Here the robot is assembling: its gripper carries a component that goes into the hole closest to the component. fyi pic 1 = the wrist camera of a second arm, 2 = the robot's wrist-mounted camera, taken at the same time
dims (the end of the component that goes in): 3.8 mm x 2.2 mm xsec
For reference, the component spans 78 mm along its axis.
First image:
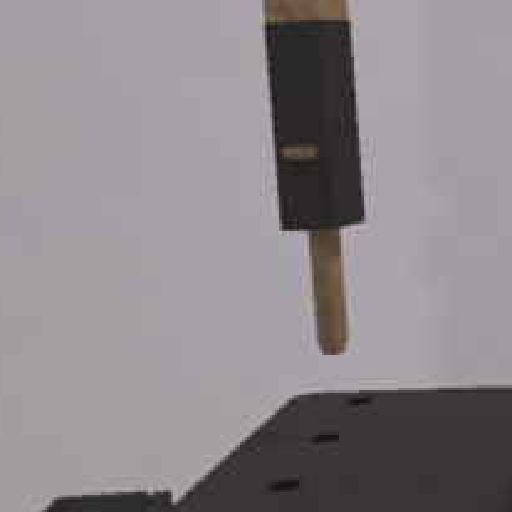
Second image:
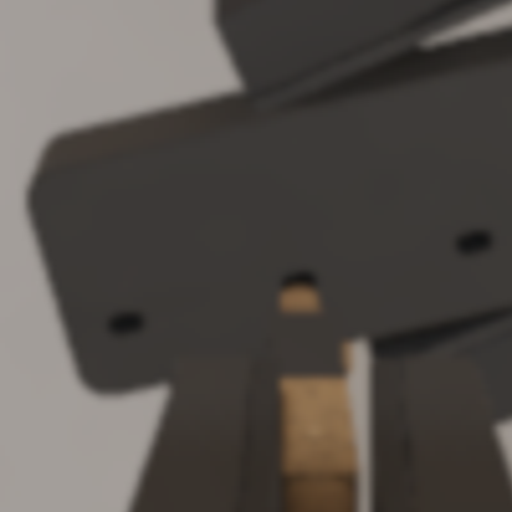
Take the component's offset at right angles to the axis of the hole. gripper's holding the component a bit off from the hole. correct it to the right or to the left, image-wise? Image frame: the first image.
to the left

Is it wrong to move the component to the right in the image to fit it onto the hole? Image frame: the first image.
Yes

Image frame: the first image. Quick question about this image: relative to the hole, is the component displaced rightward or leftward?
It's displaced rightward.
